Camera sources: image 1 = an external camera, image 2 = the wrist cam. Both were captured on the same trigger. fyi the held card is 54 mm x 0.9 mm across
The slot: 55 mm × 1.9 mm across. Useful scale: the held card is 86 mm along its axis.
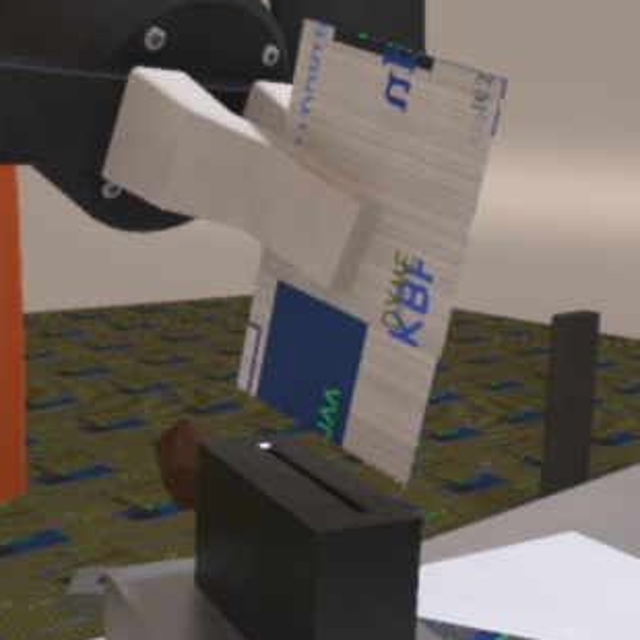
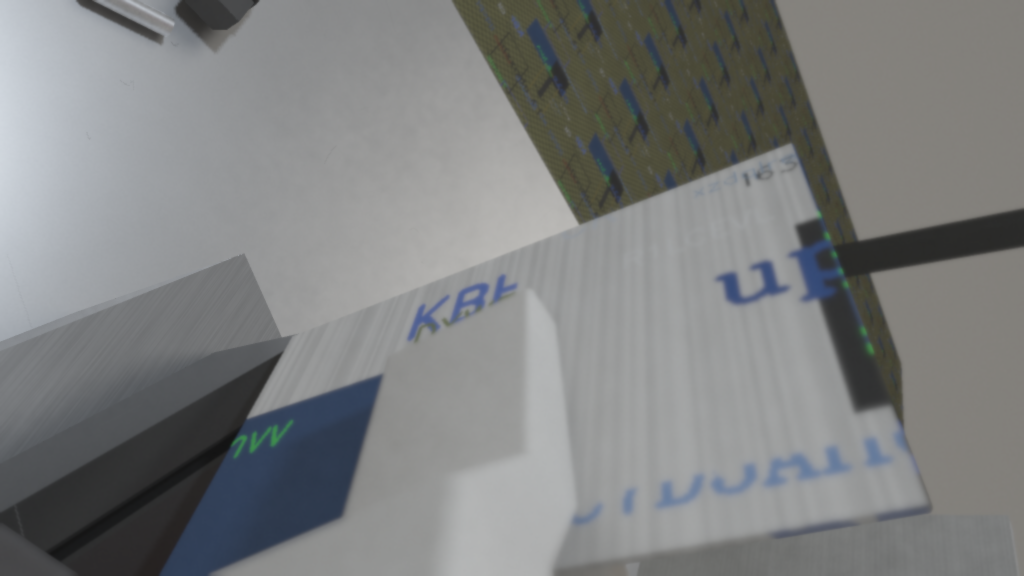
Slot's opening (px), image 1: [310, 475]
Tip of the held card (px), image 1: [318, 433]
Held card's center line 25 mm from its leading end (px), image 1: [340, 329]
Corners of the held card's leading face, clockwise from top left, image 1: [240, 389], [243, 388], [404, 483], [401, 483]
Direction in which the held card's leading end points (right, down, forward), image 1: [-0.23, 0.93, 0.30]
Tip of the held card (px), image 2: [225, 461]
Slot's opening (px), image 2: [185, 473]
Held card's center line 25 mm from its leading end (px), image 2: [357, 420]
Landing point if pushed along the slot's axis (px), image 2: [189, 463]
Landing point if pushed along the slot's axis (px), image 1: [316, 476]
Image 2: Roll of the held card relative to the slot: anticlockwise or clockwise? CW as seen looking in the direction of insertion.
Anticlockwise
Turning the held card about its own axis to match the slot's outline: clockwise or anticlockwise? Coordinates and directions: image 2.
Clockwise
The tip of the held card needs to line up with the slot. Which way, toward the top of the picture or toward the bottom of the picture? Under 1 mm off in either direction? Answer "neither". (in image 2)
Down
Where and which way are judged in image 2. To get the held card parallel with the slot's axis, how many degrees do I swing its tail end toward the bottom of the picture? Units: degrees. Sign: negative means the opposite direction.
9.7
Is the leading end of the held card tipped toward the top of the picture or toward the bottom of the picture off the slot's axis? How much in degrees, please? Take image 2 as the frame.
9.7° down
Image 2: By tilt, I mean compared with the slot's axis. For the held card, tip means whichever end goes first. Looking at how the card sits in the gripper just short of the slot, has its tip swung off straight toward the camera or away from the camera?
Its tip has swung 9.1° toward the camera.
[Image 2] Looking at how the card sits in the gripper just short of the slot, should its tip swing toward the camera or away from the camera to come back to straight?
Its tip should swing 9.1° away from the camera.
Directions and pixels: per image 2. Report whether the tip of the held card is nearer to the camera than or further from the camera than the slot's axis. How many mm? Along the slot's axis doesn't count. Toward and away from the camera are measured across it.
0.5 mm further
